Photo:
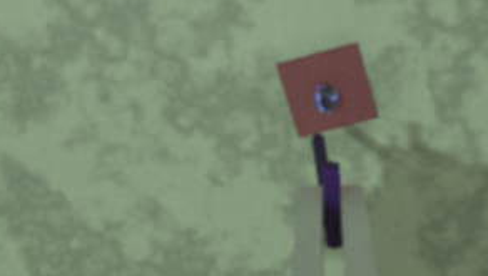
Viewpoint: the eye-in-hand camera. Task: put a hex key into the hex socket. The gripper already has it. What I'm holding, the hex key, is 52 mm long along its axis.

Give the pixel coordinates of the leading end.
(317, 139)
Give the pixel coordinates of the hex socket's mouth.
(325, 102)
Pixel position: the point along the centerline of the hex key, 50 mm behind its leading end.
(333, 234)
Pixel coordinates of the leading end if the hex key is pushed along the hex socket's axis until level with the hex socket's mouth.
(318, 111)
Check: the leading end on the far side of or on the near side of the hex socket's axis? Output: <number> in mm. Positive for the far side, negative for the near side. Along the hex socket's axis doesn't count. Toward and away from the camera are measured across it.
+3.3
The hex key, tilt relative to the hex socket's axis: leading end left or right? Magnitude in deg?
left, 5°
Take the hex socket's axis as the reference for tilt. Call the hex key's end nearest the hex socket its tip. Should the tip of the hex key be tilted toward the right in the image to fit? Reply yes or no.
yes
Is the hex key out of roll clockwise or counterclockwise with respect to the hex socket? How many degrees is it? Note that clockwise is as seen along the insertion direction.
Unclear from this view: probably between 35° clockwise and 3° clockwise. I'd look again from closer, or from another side.
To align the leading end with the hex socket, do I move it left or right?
right
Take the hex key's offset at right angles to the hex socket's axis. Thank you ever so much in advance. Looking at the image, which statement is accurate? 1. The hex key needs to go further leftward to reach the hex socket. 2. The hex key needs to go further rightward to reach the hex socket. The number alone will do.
2
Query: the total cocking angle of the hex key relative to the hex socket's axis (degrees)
5°
